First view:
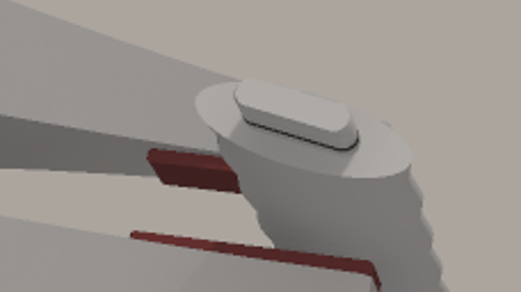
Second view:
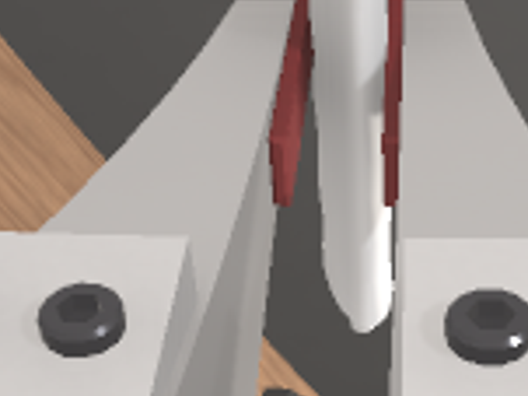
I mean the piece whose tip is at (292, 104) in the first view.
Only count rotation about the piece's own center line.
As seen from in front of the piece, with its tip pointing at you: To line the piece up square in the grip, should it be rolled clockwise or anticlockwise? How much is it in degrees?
10° anticlockwise

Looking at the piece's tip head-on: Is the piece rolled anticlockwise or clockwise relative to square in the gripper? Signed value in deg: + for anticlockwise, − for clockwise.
-10

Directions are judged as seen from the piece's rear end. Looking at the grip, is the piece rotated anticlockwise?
yes
